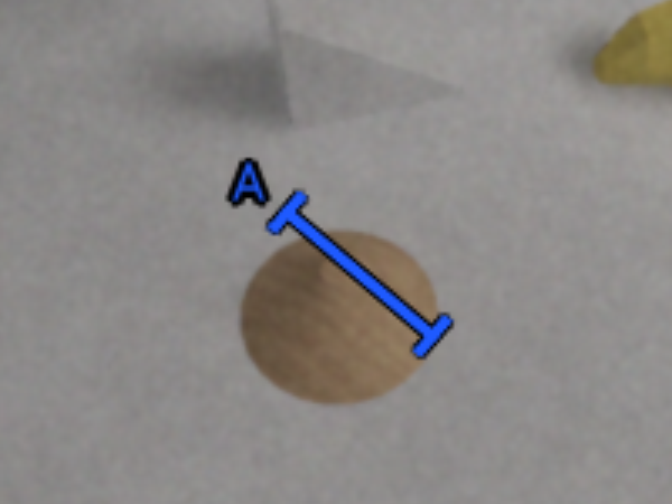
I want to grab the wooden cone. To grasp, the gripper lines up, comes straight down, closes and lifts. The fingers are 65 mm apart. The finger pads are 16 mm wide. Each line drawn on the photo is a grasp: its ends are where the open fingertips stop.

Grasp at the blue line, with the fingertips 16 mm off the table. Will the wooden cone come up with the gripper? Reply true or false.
false
